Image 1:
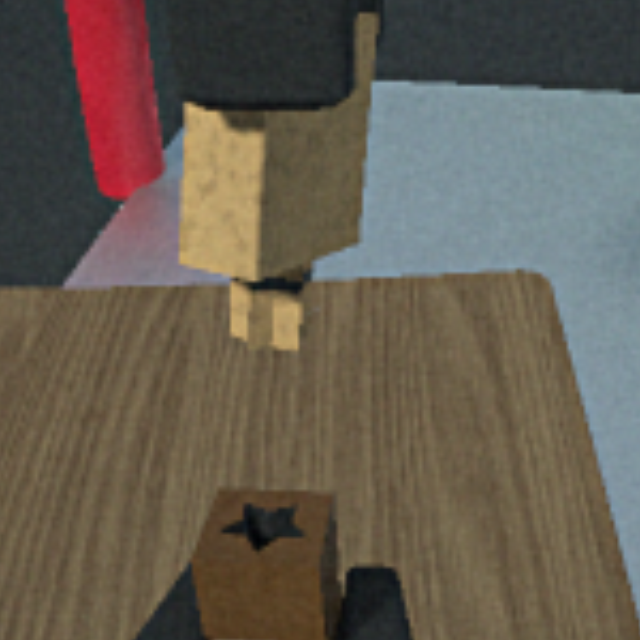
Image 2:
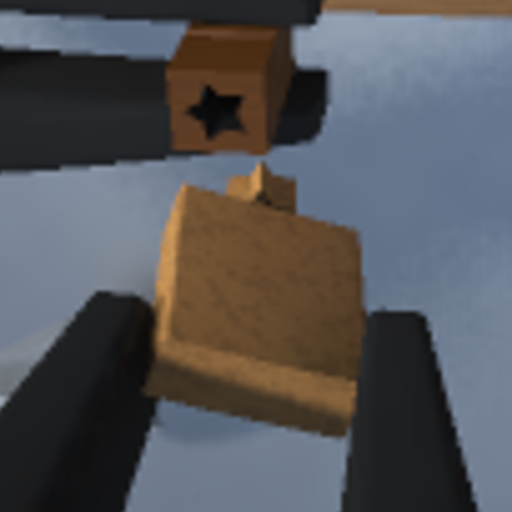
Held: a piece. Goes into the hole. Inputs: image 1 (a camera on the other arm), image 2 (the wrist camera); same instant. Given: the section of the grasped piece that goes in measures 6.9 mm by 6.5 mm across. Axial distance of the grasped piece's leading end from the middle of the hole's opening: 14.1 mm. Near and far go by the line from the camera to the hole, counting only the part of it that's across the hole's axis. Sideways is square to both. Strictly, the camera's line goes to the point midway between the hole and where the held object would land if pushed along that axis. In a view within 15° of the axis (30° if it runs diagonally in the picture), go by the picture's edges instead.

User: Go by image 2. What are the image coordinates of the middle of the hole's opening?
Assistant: (217, 112)
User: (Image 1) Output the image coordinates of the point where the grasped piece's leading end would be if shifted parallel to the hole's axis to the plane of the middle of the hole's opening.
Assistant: (282, 479)
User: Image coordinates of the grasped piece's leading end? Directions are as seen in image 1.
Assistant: (269, 340)
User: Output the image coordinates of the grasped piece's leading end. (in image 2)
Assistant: (262, 186)
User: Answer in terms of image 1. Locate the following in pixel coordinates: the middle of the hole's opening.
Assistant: (265, 525)
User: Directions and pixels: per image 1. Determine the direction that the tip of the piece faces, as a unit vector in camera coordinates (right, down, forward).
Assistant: [-0.09, 0.99, 0.11]
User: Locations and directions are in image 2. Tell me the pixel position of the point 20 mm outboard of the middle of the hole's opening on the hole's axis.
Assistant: (178, 212)
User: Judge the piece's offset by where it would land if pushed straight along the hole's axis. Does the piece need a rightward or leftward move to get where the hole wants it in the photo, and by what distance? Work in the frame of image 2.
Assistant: Leftward, 7.0 mm
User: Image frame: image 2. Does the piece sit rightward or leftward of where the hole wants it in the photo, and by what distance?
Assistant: Rightward, 7.0 mm
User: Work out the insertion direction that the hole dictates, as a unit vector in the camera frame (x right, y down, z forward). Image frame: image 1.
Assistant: [0.00, 0.97, 0.24]
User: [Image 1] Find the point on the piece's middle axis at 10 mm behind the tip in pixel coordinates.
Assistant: (276, 225)
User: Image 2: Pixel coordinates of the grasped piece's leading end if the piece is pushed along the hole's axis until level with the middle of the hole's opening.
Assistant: (282, 118)
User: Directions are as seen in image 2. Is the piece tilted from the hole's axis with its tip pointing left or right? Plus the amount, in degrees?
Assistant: left, 9 degrees
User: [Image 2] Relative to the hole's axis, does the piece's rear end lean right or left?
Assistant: right
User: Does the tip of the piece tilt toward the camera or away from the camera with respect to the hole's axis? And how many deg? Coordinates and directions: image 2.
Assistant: toward, 3 degrees
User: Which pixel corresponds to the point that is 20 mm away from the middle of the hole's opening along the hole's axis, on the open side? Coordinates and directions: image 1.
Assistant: (244, 310)
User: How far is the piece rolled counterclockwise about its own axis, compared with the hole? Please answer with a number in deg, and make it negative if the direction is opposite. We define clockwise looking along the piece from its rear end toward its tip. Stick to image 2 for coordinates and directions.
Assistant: -21
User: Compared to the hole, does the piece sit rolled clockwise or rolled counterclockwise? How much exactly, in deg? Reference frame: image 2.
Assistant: clockwise, 21 degrees
